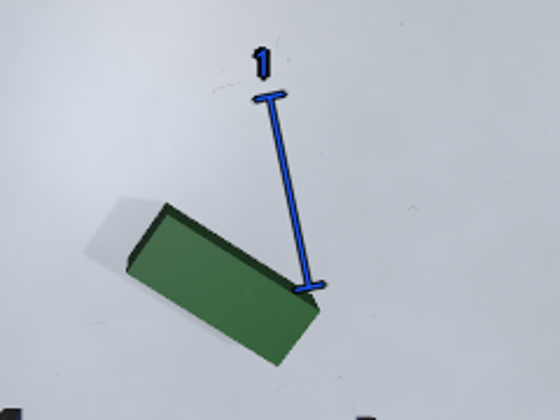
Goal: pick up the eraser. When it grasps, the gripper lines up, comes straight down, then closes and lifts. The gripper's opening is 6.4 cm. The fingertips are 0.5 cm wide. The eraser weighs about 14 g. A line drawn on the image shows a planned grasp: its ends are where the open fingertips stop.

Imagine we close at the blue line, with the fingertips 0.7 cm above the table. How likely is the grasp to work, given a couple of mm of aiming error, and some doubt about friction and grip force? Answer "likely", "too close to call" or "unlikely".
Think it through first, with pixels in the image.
Open fingertips: [269, 96] and [309, 287]
Way in: a finger hits the eraser at [308, 305].
Answer: unlikely
